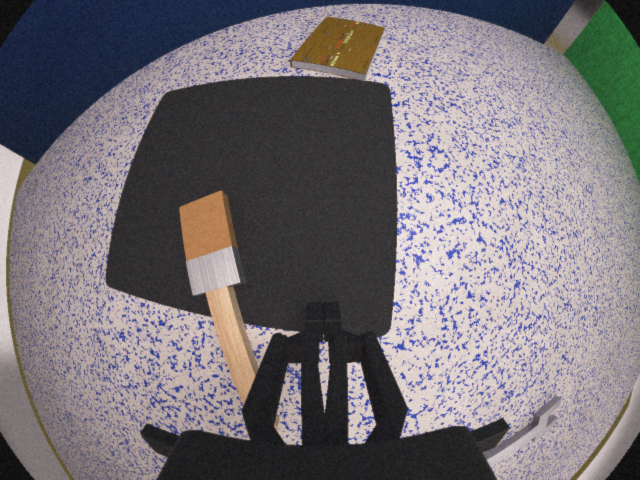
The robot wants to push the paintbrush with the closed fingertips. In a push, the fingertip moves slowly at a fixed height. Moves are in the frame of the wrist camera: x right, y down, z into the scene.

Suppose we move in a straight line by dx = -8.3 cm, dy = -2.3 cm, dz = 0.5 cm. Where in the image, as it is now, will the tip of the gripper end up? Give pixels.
[210, 275]

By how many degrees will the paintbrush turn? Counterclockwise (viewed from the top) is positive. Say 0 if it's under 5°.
17
